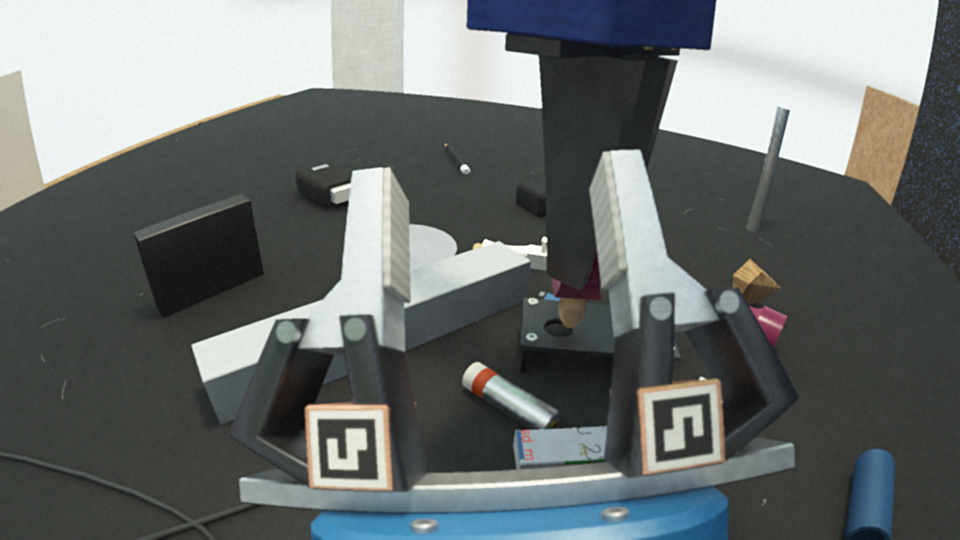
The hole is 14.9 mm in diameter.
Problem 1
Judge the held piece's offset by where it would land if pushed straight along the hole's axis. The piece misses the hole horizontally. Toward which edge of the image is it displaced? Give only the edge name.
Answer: right
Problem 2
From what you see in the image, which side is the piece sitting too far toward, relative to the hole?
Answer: The right
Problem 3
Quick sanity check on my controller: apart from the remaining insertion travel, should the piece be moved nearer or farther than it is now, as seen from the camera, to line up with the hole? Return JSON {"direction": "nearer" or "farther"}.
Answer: {"direction": "farther"}
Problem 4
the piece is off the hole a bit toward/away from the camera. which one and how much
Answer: toward, 1.9 mm
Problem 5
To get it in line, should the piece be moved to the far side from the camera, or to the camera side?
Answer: To the far side from the camera, 1.9 mm.
